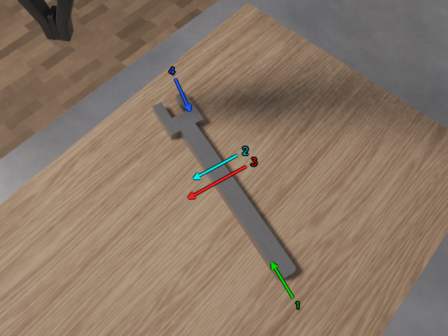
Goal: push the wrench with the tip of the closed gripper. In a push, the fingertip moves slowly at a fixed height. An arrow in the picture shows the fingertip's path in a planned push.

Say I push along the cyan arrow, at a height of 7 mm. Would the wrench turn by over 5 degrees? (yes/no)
yes
